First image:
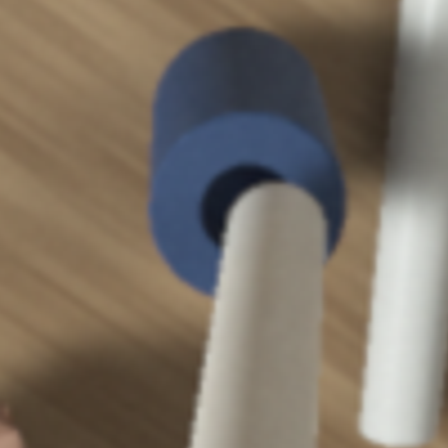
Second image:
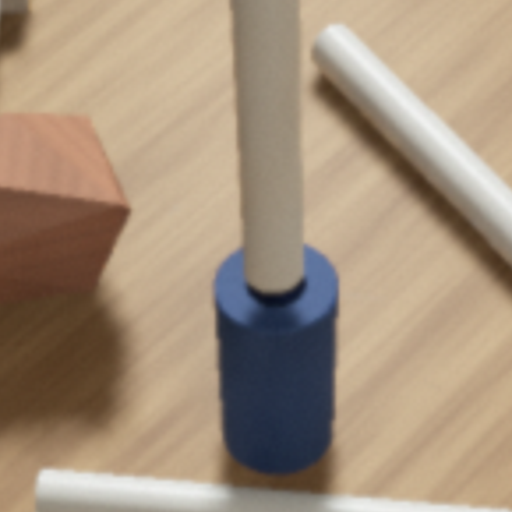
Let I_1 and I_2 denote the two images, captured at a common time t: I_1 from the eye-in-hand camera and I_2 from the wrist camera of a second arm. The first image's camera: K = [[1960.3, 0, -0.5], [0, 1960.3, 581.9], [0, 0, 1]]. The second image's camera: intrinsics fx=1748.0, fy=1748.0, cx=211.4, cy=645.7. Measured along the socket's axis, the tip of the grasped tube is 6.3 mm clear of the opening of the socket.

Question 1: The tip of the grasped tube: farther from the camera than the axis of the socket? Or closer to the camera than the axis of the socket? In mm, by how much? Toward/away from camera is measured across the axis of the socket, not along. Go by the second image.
2.7 mm closer
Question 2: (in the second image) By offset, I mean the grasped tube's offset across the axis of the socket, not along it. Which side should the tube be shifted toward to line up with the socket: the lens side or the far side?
the far side
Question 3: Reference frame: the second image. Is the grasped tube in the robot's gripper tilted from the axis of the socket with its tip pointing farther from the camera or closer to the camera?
closer
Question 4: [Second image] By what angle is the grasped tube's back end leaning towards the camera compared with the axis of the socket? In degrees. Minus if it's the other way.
-5
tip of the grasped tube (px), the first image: (276,229)
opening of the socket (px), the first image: (247,210)
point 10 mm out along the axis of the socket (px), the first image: (250,240)
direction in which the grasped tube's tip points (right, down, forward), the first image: [0.16, -0.49, 0.86]
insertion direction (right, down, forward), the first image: [0.08, -0.47, 0.88]
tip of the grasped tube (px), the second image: (273,270)
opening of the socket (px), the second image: (276,284)
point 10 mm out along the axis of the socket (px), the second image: (275,241)
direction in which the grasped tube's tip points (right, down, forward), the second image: [0.05, 0.57, 0.82]
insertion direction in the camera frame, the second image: [0.04, 0.50, 0.86]
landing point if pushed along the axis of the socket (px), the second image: (274,296)
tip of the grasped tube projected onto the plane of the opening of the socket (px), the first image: (273,211)
